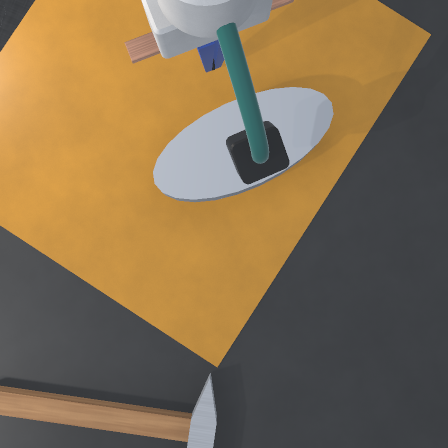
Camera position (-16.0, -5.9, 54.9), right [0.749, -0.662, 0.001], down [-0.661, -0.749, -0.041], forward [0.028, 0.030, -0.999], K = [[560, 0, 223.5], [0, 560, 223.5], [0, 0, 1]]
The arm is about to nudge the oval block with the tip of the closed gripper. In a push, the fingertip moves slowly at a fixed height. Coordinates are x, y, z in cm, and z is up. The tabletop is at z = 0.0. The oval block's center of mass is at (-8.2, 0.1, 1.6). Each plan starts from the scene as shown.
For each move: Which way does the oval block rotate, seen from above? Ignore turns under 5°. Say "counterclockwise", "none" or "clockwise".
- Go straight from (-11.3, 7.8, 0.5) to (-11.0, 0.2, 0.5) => counterclockwise
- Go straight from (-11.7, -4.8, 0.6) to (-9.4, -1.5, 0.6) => none
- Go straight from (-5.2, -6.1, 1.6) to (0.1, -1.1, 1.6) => counterclockwise
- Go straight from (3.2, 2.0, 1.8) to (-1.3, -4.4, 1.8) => clockwise
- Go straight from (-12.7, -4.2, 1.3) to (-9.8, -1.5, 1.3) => none
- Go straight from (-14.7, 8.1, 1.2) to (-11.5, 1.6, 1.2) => counterclockwise
